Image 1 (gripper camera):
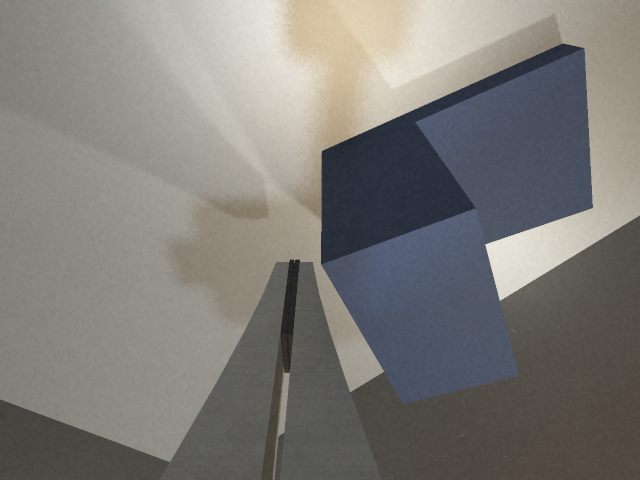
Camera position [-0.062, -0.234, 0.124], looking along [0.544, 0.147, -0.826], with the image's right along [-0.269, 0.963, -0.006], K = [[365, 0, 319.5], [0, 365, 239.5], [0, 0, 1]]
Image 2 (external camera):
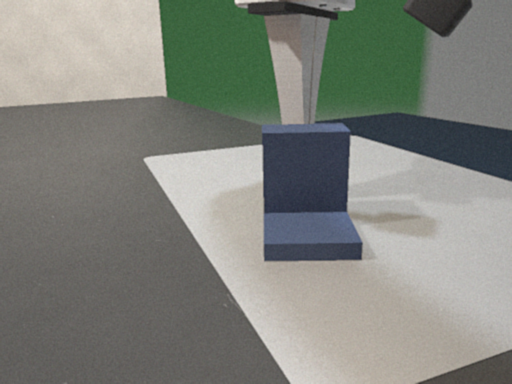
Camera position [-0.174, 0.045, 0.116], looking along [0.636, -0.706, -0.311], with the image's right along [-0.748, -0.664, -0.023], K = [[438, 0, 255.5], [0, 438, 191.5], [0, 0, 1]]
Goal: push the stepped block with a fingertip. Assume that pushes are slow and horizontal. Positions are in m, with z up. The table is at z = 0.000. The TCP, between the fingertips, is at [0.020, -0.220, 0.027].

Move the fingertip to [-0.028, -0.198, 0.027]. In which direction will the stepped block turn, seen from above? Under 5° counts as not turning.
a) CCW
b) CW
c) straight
b
